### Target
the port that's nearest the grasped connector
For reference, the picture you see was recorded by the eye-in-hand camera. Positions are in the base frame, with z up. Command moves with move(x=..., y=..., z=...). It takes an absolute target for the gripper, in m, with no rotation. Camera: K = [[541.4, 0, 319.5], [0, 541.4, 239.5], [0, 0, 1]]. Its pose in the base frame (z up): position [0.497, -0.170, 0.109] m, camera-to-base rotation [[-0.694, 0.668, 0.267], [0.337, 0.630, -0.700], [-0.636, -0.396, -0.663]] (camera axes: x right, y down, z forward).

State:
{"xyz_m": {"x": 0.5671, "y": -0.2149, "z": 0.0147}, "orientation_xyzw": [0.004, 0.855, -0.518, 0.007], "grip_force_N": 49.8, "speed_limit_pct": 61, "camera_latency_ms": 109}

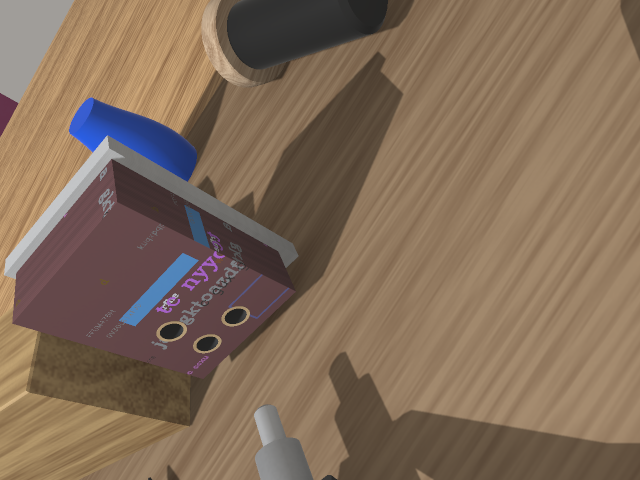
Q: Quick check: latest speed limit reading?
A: 61%
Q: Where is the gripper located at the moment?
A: {"x": 0.5671, "y": -0.2149, "z": 0.0147}
